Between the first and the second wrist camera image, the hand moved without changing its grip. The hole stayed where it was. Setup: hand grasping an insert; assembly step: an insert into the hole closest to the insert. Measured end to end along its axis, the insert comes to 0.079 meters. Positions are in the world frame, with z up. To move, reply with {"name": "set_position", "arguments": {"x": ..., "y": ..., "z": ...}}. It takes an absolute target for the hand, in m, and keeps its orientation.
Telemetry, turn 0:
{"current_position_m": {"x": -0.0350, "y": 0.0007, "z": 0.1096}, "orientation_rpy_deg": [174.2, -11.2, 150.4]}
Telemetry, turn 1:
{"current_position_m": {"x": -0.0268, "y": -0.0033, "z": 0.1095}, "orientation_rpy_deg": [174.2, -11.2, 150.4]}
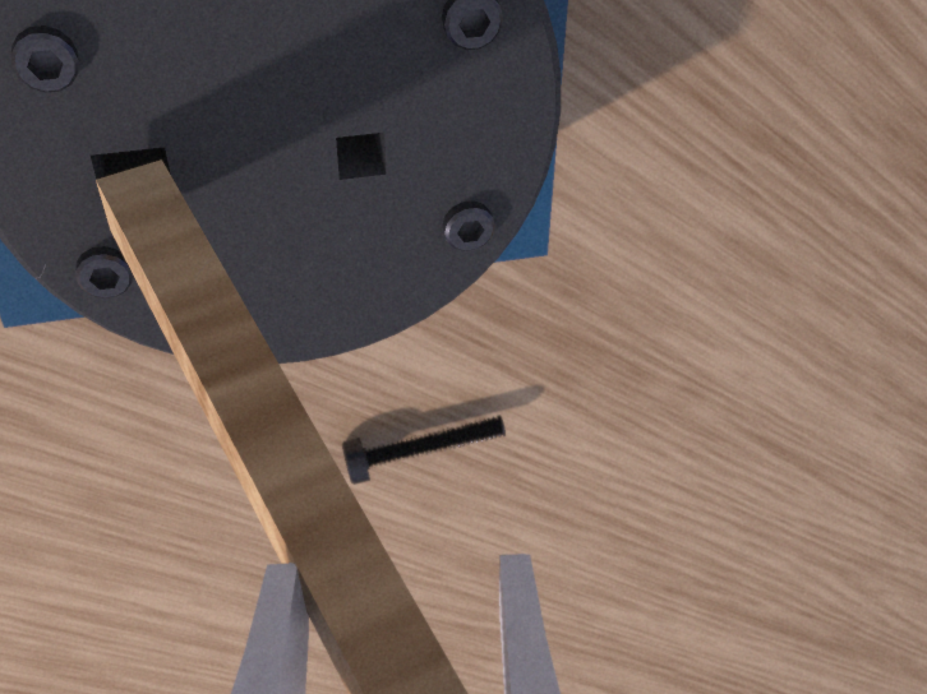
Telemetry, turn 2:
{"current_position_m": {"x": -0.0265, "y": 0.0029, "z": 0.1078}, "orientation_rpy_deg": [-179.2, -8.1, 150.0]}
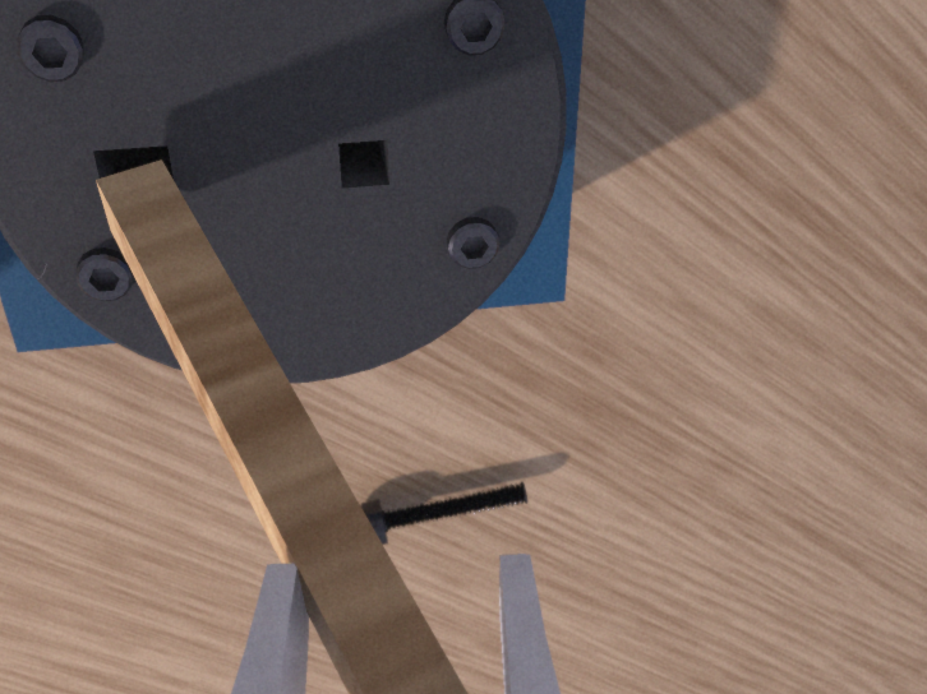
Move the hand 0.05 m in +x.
{"name": "set_position", "arguments": {"x": 0.0235, "y": 0.0029, "z": 0.1078}}

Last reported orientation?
[-179.2, -8.1, 150.0]

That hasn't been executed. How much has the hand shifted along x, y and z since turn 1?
{"x": 0.0003, "y": 0.0062, "z": -0.0017}
